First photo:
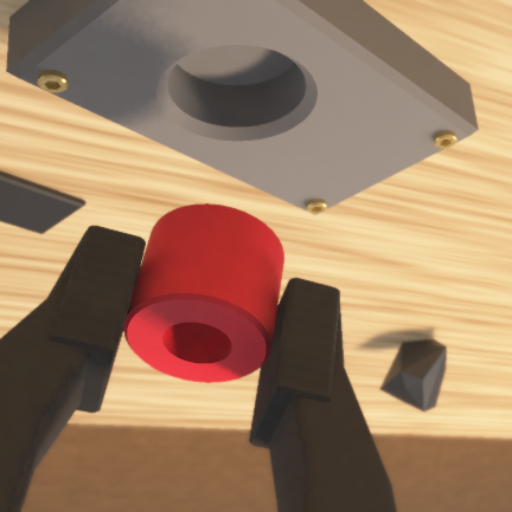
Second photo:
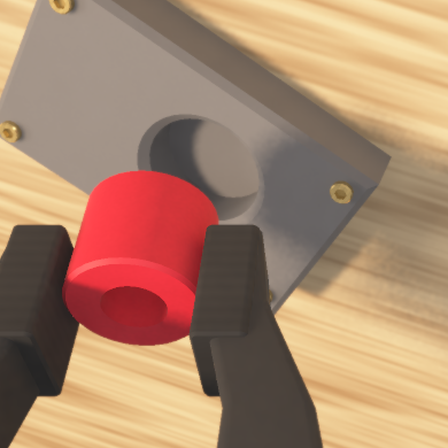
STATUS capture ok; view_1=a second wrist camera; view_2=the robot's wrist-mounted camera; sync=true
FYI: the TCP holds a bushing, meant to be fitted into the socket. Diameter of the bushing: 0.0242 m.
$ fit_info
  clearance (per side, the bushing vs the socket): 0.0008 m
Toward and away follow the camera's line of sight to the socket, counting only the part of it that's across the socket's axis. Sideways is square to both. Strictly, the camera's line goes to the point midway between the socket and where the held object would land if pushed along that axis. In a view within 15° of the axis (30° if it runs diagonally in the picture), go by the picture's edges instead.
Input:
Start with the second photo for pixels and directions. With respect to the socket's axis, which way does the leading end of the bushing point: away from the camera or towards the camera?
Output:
Towards

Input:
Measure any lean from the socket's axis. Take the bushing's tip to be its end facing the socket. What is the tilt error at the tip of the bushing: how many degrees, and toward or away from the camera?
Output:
2° toward the camera

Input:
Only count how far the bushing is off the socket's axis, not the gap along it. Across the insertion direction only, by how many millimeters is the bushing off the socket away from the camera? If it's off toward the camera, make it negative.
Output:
-8.7 mm

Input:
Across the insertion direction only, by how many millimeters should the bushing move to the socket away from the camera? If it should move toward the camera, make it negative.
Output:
+8.7 mm

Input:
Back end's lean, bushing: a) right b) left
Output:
a

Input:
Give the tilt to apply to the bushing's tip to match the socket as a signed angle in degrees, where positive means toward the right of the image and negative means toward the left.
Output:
+19°
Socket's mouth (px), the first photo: (238, 96)
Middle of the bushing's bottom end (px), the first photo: (217, 251)
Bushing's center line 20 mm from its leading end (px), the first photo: (198, 338)
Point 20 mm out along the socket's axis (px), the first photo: (244, 187)
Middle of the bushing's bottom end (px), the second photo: (153, 218)
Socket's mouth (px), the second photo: (200, 176)
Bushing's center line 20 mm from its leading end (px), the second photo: (135, 302)
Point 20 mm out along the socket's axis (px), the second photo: (161, 224)
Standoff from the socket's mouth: 29.2 mm
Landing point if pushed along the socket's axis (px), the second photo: (212, 145)
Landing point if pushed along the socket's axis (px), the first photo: (211, 119)

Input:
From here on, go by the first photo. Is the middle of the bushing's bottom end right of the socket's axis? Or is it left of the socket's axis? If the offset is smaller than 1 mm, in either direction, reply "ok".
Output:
Left

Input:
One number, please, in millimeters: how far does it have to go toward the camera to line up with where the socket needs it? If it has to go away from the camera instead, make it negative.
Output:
+7.1 mm
